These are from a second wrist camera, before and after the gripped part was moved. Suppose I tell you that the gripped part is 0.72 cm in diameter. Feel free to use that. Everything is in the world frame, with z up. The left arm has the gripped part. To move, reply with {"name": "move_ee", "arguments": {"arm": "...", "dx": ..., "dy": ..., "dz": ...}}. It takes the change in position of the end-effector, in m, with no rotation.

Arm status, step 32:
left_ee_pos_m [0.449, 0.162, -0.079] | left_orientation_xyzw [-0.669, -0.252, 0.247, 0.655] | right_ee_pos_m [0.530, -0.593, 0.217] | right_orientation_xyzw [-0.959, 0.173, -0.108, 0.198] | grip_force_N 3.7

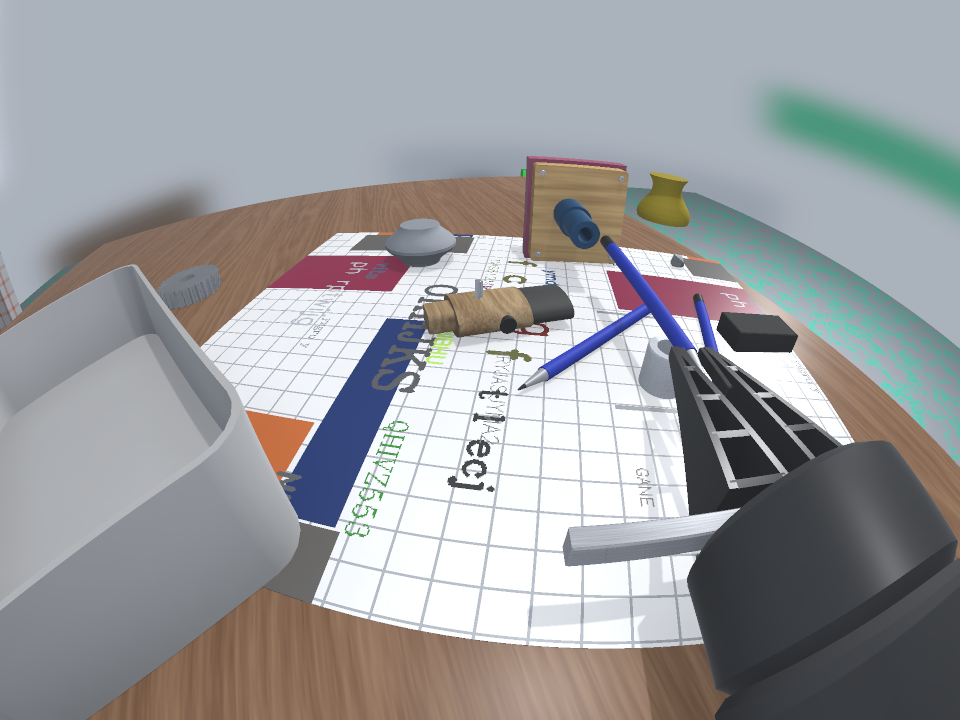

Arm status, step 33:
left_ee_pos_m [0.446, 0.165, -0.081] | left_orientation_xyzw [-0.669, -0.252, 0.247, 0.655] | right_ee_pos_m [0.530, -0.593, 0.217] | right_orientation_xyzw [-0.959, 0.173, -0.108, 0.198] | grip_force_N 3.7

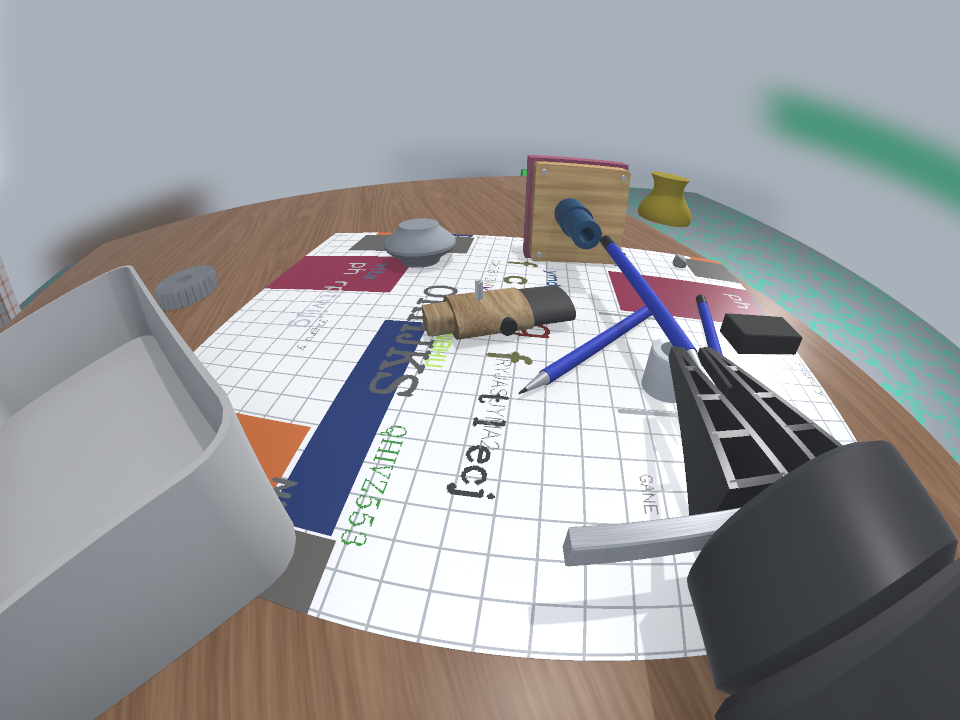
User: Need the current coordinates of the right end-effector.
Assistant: [0.530, -0.593, 0.217]
